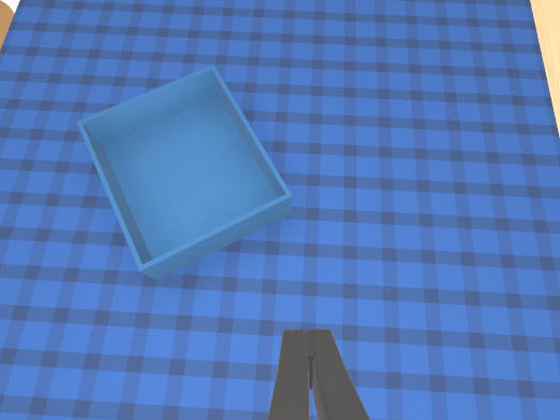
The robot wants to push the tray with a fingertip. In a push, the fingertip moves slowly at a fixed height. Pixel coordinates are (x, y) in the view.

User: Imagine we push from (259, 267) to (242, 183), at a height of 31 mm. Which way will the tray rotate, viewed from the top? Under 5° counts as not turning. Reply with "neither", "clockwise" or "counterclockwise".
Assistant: counterclockwise
